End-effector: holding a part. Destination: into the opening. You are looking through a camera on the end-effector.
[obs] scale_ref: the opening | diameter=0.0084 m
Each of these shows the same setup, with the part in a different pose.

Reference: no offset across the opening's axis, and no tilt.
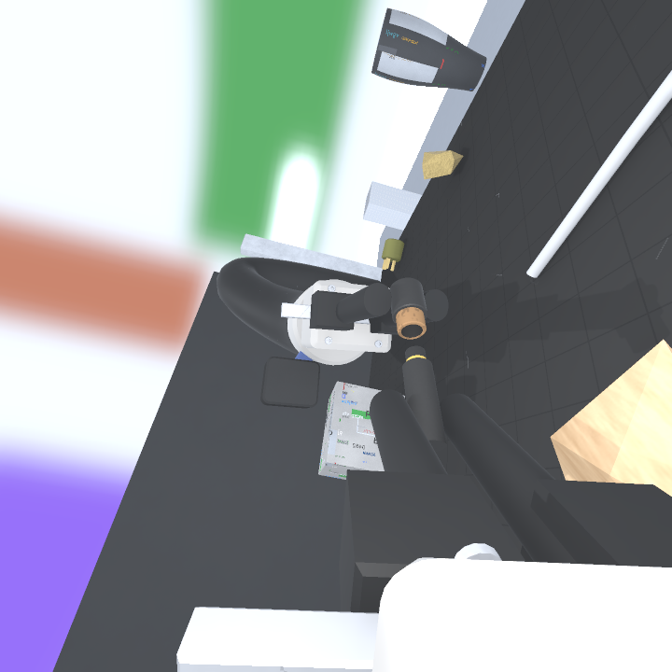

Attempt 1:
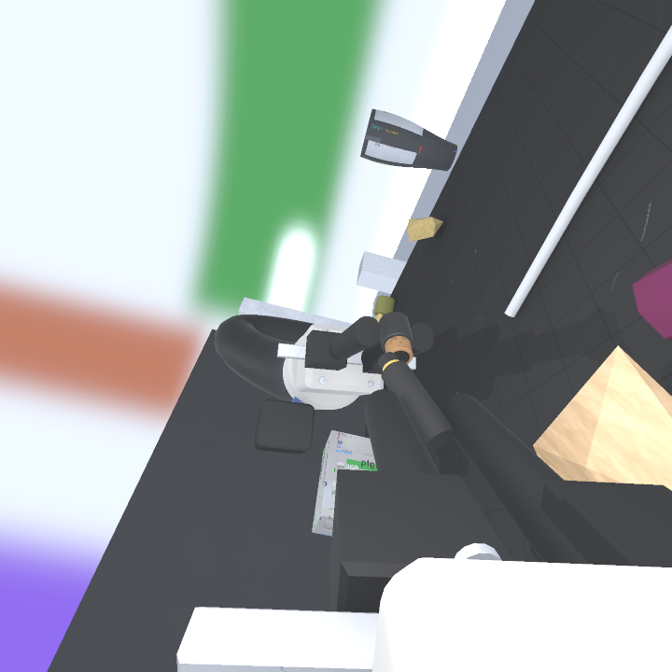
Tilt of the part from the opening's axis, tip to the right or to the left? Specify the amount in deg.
Left, 20 degrees
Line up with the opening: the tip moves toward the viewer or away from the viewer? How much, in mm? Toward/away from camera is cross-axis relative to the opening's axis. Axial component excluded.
Away, 12 mm
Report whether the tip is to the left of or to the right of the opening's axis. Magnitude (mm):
Left, 5 mm
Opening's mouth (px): (399,357)
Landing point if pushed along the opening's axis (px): (383,340)

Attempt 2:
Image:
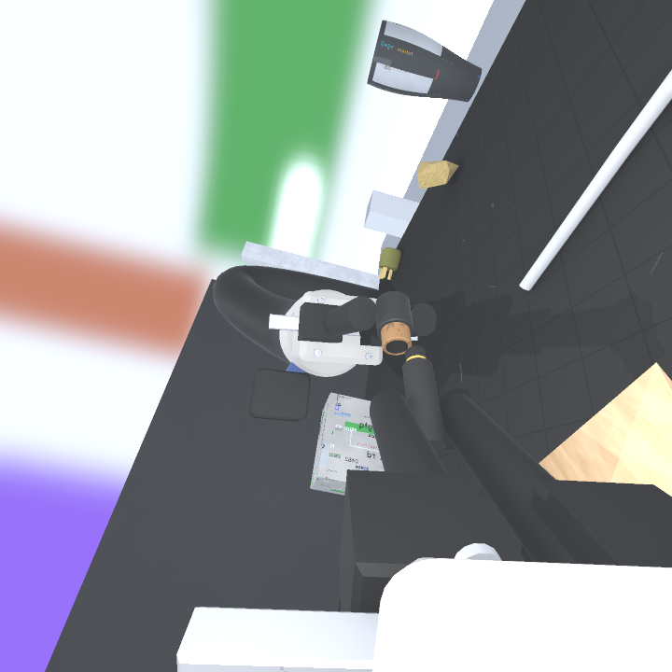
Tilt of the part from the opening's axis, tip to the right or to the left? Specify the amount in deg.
0 degrees
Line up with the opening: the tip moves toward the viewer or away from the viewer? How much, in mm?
Toward, 2 mm
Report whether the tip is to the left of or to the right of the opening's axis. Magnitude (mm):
Right, 6 mm
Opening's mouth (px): (396,346)
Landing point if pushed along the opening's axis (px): (414,347)

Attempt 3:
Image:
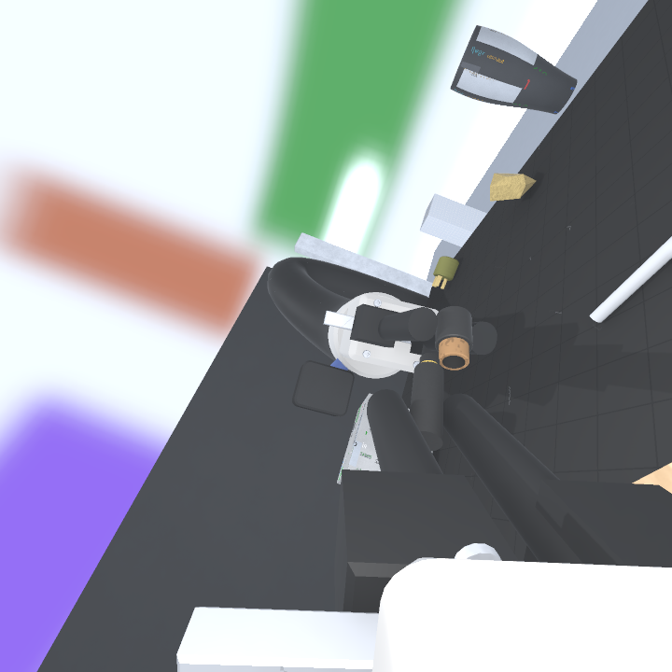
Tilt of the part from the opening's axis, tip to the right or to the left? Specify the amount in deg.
0 degrees
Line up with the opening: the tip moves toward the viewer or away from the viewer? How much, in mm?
Away, 2 mm
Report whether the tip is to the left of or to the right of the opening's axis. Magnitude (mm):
Left, 9 mm
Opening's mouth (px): (453,362)
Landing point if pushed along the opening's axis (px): (429,357)

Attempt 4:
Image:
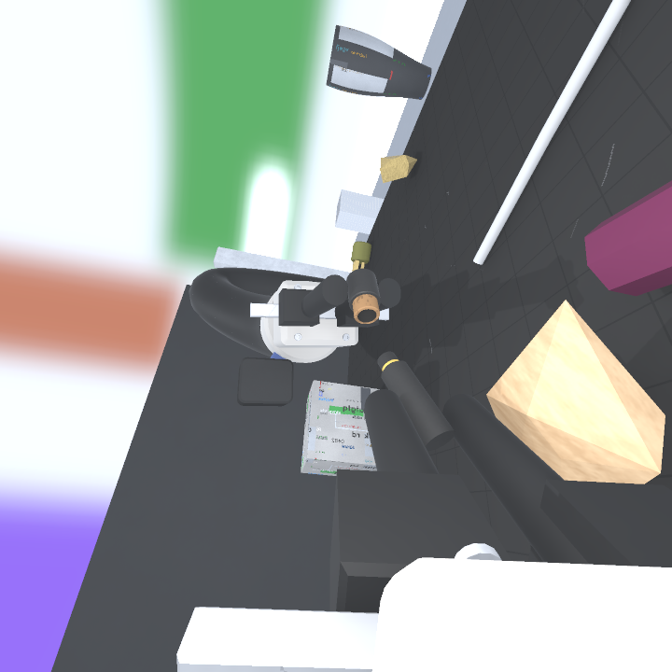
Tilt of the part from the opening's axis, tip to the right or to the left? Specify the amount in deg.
Left, 18 degrees
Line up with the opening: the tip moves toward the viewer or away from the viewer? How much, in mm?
Away, 2 mm
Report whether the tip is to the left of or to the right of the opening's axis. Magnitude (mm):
Right, 4 mm
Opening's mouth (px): (367,315)
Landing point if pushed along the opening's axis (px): (376,311)
